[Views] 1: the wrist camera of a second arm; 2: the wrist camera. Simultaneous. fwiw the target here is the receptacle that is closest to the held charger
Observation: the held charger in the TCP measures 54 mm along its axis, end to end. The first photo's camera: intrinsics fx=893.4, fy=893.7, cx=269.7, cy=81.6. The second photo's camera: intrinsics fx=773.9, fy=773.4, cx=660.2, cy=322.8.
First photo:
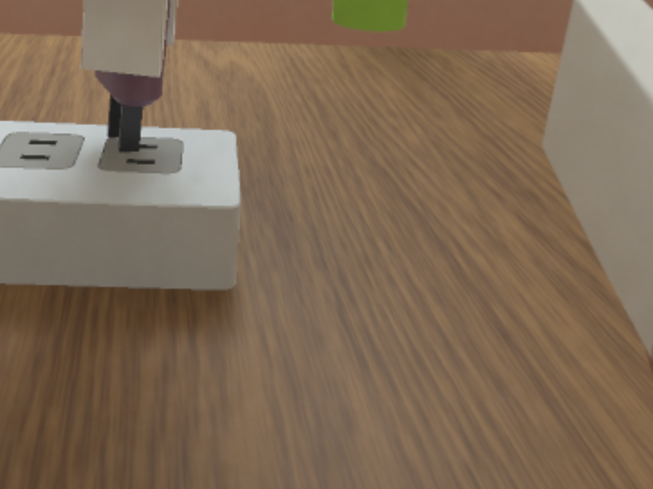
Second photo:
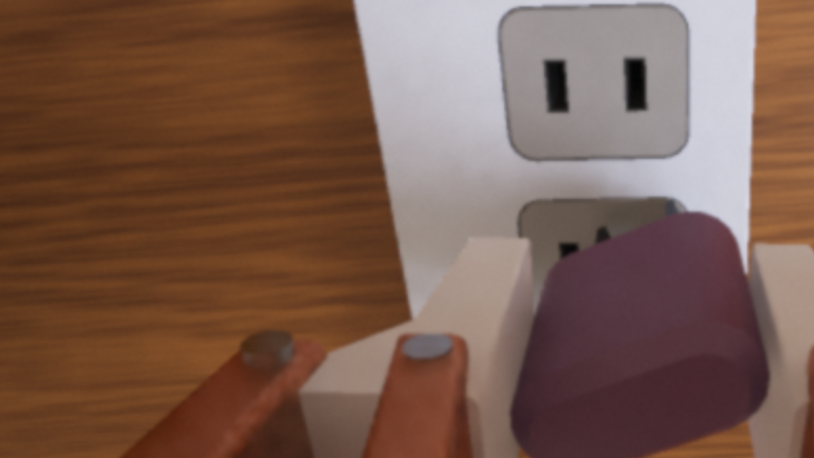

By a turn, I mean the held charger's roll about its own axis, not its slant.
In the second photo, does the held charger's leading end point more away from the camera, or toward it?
away

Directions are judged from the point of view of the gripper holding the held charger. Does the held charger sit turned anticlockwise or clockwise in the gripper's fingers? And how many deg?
anticlockwise, 24.3 degrees

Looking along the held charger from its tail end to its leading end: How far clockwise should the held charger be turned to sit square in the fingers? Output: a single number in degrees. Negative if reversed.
24.3

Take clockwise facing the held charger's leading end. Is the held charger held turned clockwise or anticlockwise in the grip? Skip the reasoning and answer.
clockwise
